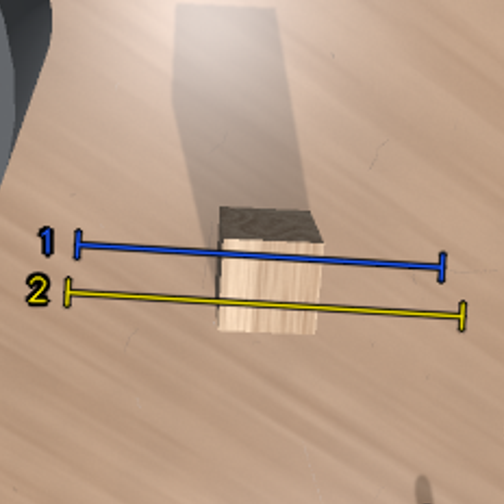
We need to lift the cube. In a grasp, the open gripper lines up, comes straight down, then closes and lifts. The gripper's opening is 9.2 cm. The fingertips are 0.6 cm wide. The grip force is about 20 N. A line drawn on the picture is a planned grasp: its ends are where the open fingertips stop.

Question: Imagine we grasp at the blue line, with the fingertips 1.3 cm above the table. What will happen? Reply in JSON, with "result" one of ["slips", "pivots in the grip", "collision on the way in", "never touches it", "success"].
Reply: {"result": "success"}
